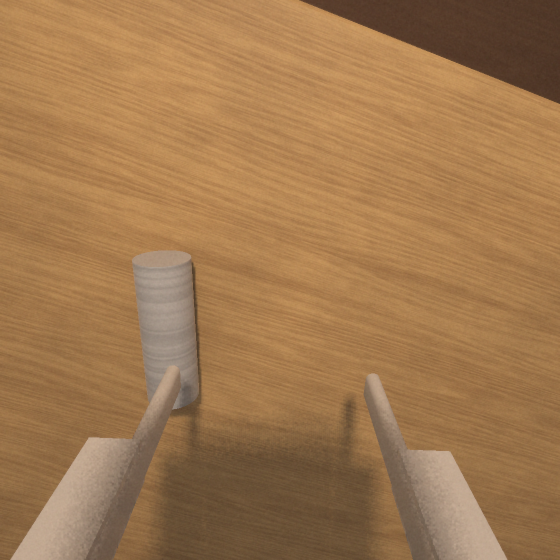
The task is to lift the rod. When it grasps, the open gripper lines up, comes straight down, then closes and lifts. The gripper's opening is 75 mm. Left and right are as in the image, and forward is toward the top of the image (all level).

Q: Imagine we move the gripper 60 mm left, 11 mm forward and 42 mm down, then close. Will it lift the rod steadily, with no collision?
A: Yes

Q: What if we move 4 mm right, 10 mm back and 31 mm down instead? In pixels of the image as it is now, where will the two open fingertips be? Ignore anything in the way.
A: (205, 359) and (358, 365)

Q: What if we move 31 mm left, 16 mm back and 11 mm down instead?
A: (121, 392) and (288, 398)

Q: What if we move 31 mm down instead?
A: (196, 340) and (351, 346)

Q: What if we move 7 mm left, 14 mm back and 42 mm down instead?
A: (189, 354) and (332, 360)

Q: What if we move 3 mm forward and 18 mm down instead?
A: (190, 348) and (356, 355)

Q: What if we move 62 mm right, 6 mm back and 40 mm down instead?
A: (323, 342) and (470, 348)

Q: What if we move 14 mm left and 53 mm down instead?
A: (178, 320) and (318, 326)

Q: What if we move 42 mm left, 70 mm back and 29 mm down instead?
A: (127, 457) and (266, 462)
